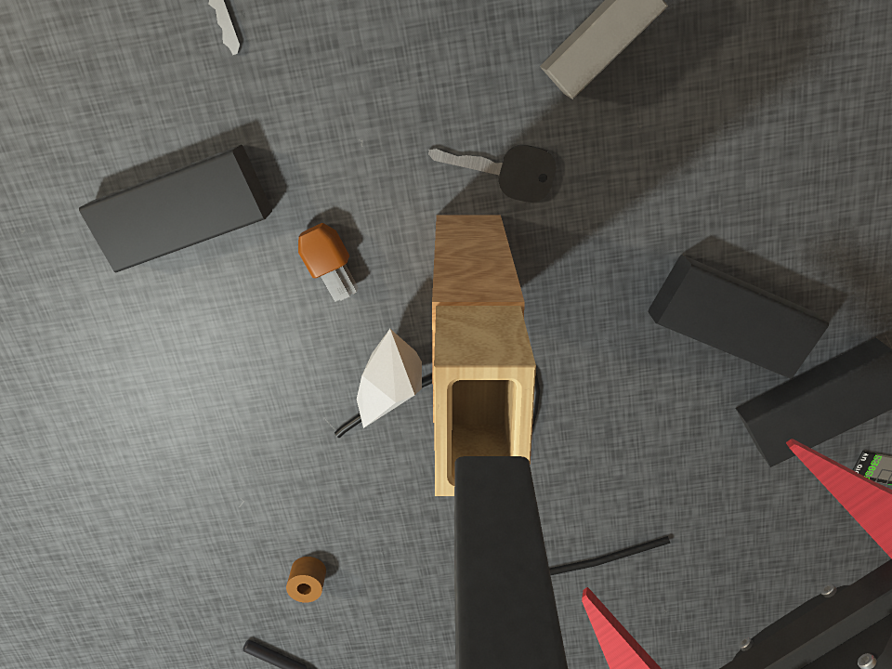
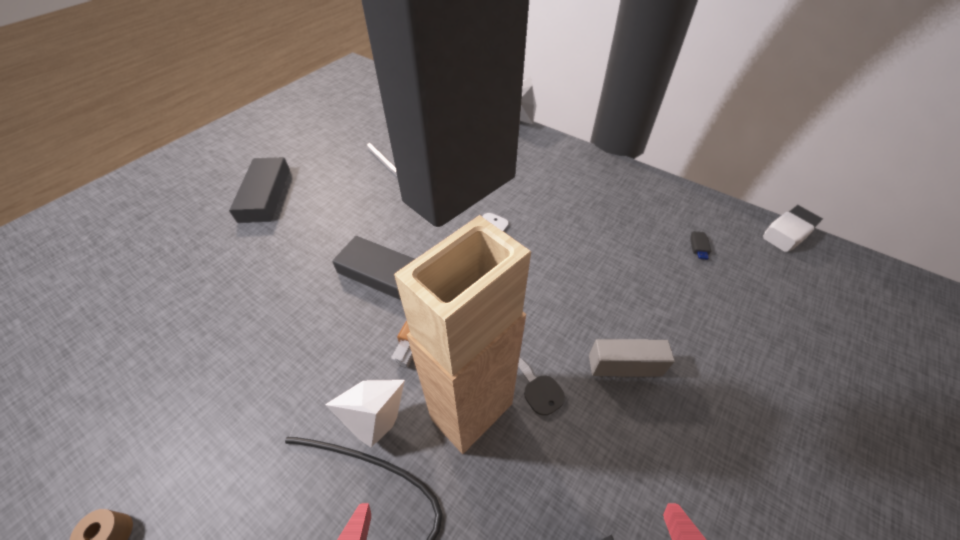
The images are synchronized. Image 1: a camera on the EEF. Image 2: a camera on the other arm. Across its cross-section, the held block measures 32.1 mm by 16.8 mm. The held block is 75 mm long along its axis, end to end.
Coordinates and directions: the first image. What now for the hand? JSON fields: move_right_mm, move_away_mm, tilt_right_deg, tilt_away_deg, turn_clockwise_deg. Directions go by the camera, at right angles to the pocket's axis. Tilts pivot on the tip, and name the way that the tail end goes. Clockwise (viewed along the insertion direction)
{"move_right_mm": 0.0, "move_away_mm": 0.0, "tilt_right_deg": 0, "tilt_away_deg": 0, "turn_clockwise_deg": 0}
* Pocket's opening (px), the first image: (483, 434)
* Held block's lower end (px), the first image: (490, 514)
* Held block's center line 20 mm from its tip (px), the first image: (495, 575)
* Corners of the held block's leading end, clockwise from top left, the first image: (454, 456), (529, 456), (523, 567), (454, 567)
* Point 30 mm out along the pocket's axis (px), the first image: (489, 501)
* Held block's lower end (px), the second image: (460, 186)
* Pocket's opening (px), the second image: (464, 261)
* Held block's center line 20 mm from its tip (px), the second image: (456, 126)
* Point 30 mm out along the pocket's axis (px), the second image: (460, 198)
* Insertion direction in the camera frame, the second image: [0.00, 0.62, 0.78]
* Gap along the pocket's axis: 35 mm
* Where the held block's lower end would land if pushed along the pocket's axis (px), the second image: (464, 262)
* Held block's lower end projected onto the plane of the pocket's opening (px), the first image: (483, 434)
